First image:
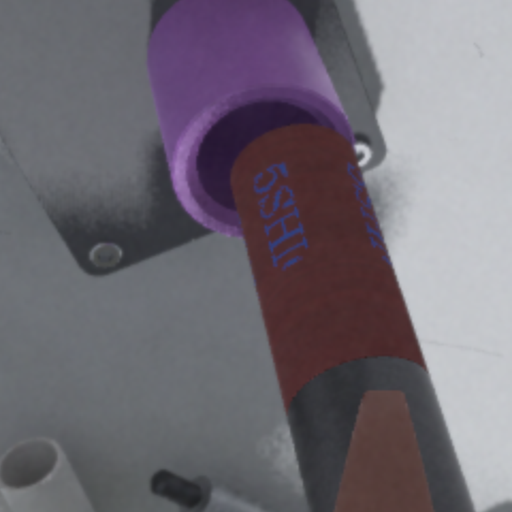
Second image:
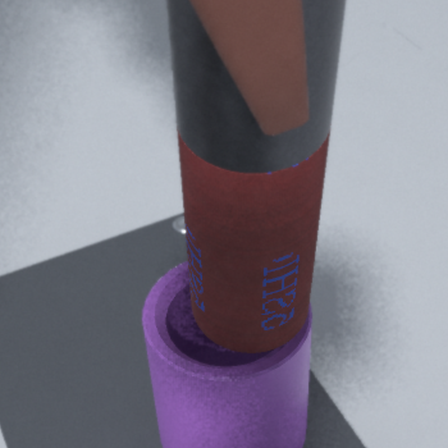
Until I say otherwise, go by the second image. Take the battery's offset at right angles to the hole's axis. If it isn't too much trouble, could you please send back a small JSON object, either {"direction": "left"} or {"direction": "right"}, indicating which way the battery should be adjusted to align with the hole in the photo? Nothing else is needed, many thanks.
{"direction": "left"}

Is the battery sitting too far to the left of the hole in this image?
No

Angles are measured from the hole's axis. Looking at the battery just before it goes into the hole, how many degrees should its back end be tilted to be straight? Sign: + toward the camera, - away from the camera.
-10°

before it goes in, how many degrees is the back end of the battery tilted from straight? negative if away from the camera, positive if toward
+10°
